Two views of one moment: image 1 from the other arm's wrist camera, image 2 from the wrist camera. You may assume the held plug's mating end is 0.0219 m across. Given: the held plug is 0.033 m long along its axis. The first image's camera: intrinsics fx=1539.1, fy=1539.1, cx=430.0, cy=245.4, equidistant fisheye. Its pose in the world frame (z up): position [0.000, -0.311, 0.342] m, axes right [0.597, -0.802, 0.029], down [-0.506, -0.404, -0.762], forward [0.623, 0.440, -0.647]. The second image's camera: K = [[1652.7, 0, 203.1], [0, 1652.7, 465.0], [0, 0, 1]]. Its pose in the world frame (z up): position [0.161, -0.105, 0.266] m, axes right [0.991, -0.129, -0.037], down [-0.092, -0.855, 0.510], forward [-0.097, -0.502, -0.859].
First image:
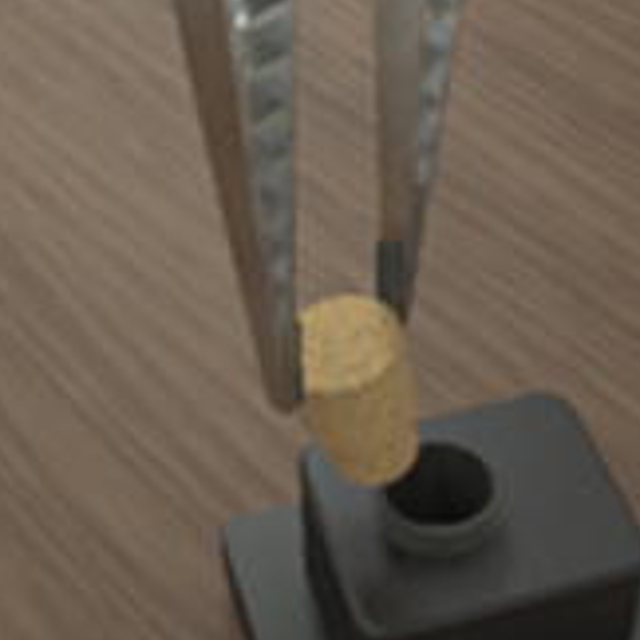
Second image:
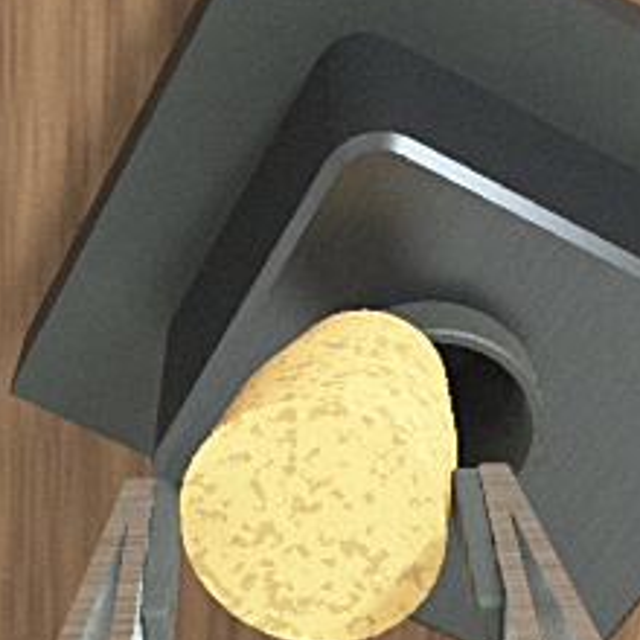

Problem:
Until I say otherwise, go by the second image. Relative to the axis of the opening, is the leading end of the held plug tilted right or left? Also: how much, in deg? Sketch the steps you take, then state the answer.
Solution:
Leading end at [365, 386]
30 mm back along its center line: [315, 512]
If it were straight, that would be at [382, 547]
The difference has a component of 60.4 px left
At about 11.46 px/mm, that's 60.4 / 11.46 = 5.3 mm
Its rear end leans asin(5.3 / 30) = 10° that way, so its leading end points right
Final answer: Right, 10°

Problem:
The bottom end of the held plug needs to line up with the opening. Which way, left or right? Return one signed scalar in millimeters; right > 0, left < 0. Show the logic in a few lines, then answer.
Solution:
Leading end at [365, 386], opening at [428, 434]
Gap along the axis ≈ 7.9 mm
Pushed straight in, it lands at [362, 352]
Its miss has a component of 55.0 px left
Scale that way ≈ 9.25 px/mm
Offset = 55.0 / 9.25 = 5.9 mm
Final answer: 5.9

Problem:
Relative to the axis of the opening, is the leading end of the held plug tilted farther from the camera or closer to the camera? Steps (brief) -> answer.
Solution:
Leading end at [365, 386]
30 mm back along its center line: [315, 512]
If it were straight, that would be at [382, 547]
The difference has a component of 37.8 px closer to the camera
At about 9.6 px/mm, that's 37.8 / 9.6 = 3.9 mm
Its rear end leans asin(3.9 / 30) = 7° that way, so its leading end points farther from the camera
Final answer: Farther

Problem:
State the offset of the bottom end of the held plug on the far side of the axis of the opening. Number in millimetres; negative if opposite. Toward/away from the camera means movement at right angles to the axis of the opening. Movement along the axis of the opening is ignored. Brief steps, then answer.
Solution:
The second image: leading end at [365, 386], opening at [428, 434]
The first image: leading end at [375, 451], opening at [437, 484]
Let g be the gap along the axis, d the offset away from the second image's camera, and s the offset to the right in the second image
s ≈ -5.9 mm
In the second image it looks -6.0 mm out along the axis: 0.5 g + 0.87 d + 0.03 s = -6.0
In the first image it looks 5.8 mm out along the axis: 0.65 g - 0.4 d + 0.64 s = 5.8
Solving: g = 7.8 mm, d = -11.2 mm
Final answer: -11.2
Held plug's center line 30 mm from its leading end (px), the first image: [341, 353]
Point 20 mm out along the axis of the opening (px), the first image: [441, 416]
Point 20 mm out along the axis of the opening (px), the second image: [444, 533]
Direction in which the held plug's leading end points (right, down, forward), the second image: [0.23, -0.41, 0.88]
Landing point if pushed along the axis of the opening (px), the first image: [375, 477]

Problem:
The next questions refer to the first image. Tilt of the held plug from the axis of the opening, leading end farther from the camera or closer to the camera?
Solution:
Farther

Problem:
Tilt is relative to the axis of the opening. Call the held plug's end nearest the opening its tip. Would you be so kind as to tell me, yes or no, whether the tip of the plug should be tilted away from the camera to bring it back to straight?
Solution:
No
